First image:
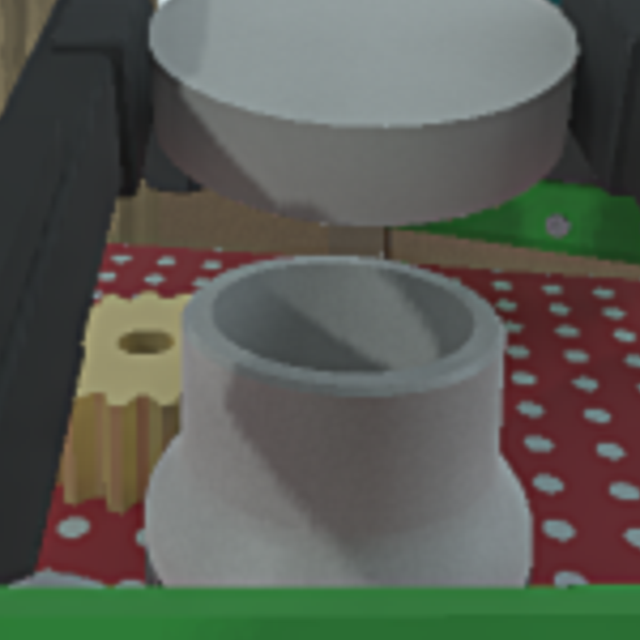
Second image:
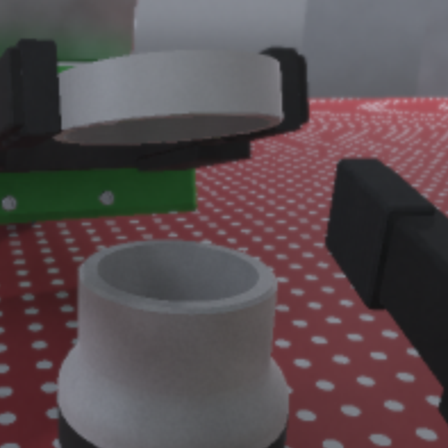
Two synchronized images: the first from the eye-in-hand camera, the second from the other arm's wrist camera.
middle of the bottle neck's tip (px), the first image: (341, 310)
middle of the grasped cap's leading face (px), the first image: (355, 110)
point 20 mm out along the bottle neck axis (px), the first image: (345, 161)
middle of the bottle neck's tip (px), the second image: (176, 269)
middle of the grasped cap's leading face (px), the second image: (165, 131)
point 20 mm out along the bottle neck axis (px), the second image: (180, 177)
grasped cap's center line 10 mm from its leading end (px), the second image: (162, 84)
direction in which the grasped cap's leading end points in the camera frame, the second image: [0.06, 1.00, 0.01]
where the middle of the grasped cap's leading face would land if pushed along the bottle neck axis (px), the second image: (160, 258)
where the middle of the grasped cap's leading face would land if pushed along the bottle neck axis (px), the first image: (348, 336)
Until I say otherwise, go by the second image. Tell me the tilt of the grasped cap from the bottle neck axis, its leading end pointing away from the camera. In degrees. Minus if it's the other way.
-15
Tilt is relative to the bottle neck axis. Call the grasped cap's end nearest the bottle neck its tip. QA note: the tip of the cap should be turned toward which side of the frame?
Left
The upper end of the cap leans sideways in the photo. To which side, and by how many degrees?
Left, 6°
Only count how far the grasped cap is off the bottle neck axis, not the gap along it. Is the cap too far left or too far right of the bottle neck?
left
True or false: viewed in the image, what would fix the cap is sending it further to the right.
True
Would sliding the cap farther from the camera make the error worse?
Yes
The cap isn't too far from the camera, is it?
Yes, it is.
